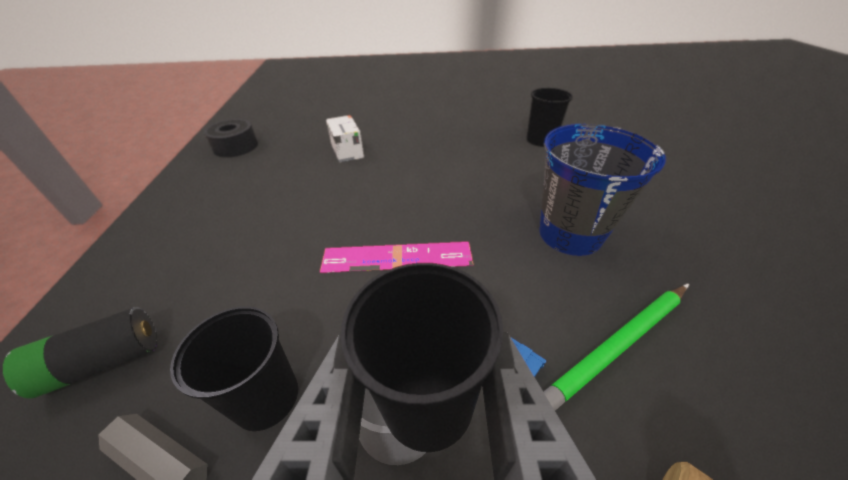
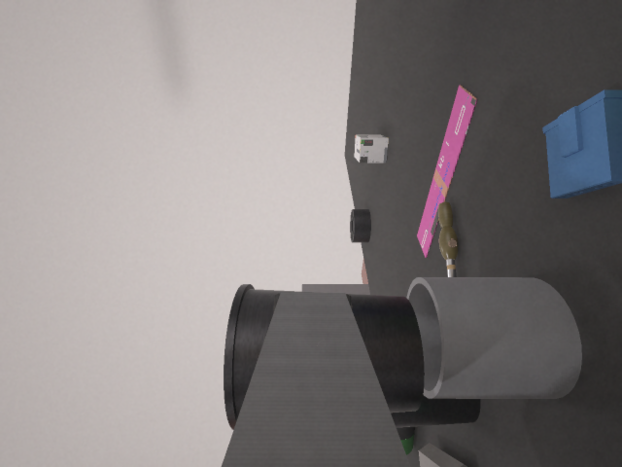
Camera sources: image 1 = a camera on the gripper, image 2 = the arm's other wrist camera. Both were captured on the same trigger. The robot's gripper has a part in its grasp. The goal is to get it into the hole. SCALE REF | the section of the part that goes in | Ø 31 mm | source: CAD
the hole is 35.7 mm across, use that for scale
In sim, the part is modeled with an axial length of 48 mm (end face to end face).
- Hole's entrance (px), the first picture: [392, 377]
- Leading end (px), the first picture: [427, 400]
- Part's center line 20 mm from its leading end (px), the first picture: [425, 373]
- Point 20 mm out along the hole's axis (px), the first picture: [387, 351]
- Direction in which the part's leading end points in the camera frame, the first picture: [0.04, 0.73, 0.68]
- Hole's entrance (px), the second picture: [421, 334]
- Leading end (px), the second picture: [406, 350]
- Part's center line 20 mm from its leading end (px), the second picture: [338, 351]
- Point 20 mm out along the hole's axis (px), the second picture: [364, 334]
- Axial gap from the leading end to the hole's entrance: 11 mm
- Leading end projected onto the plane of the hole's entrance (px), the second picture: [444, 350]
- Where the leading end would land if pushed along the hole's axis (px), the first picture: [428, 413]
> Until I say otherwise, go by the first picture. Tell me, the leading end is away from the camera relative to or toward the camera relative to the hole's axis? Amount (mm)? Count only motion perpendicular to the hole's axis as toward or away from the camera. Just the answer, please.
15 mm toward
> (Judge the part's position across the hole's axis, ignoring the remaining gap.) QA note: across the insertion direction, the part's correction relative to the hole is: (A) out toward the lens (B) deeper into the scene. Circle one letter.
B
